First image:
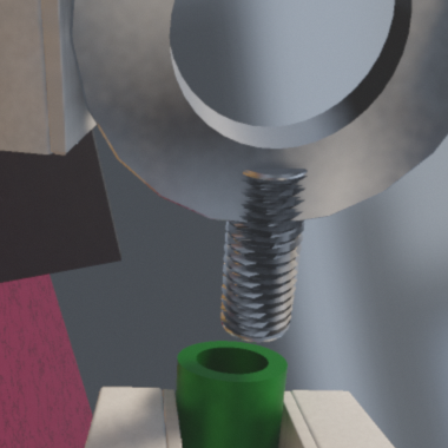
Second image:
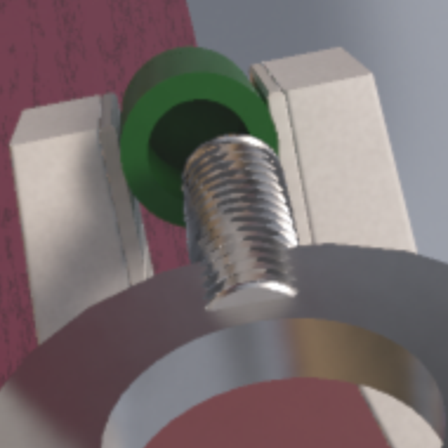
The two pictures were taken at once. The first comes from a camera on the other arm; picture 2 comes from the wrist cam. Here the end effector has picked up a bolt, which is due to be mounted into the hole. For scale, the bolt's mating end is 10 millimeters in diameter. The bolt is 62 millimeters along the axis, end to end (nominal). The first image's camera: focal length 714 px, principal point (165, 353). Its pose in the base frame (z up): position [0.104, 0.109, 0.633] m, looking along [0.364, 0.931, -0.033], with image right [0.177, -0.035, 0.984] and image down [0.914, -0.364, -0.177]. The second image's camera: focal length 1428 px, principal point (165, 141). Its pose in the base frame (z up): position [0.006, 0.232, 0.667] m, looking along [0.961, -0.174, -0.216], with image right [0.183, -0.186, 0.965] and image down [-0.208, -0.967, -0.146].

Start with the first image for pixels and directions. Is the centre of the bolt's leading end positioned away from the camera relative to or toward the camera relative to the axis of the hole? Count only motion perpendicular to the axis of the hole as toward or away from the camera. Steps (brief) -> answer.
Tip at (255, 322), hole at (232, 359)
Gap along the axis ≈ 6.6 mm
Pushed straight in, it lands at (251, 365)
Its miss has a component of 3.6 px toward the camera
Scale that way ≈ 2.53 px/mm
Offset = 3.6 / 2.53 = 1.4 mm
Answer: toward

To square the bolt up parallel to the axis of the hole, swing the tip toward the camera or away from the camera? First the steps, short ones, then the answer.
If it were straight, the bolt would be seen about 72° from end-on
It's seen about 52° from end-on
Its back end leans 72 - 52 = 20° toward the camera, so its tip points away from the camera
Answer: toward
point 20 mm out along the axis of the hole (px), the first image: (242, 223)
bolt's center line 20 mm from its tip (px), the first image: (268, 193)
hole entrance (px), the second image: (199, 151)
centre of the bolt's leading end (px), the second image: (232, 177)
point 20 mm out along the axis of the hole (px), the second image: (211, 192)
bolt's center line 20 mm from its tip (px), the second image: (251, 299)
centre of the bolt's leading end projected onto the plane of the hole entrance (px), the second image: (227, 164)

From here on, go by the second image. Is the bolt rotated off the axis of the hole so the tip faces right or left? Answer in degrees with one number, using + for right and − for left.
-1
